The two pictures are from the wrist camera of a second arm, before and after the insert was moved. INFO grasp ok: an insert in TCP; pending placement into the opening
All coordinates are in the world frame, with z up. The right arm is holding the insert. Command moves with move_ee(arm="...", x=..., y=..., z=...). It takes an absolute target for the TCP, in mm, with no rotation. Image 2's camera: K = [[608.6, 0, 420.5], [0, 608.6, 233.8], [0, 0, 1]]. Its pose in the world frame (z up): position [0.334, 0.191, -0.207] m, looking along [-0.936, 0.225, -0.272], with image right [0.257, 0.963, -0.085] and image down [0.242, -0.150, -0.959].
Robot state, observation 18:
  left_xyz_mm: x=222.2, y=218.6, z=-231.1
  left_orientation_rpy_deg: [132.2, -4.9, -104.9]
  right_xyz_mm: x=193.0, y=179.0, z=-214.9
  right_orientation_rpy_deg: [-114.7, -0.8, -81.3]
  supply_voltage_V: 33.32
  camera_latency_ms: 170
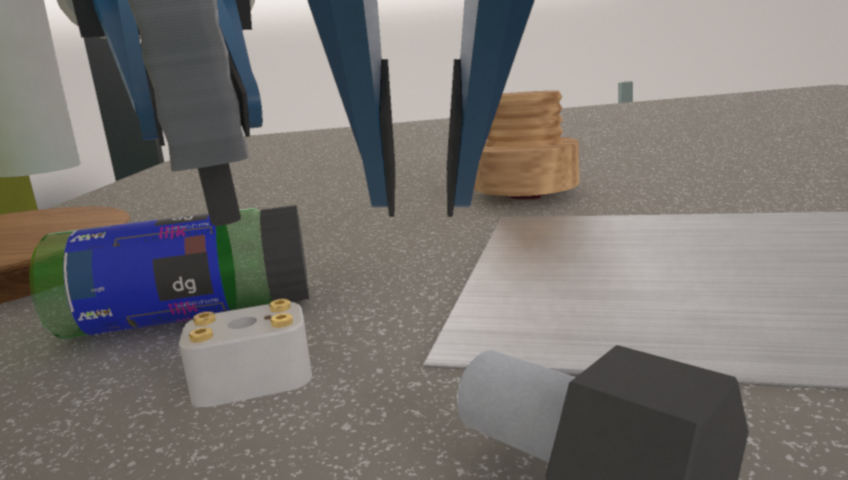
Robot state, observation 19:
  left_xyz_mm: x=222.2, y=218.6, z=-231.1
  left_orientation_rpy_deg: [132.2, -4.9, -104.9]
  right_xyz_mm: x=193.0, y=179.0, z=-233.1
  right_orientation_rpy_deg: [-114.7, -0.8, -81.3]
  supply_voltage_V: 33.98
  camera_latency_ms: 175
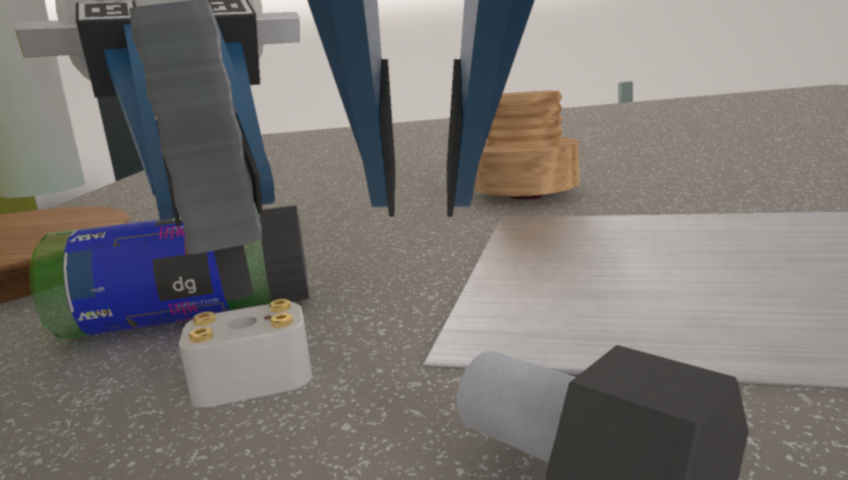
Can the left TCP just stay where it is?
move_ee(arm="left", x=222.2, y=218.6, z=-231.1)
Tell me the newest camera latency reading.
175 ms
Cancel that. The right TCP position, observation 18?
x=193.0, y=179.0, z=-214.9
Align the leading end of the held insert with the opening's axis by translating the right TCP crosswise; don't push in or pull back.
move_ee(arm="right", x=183.3, y=177.7, z=-233.1)
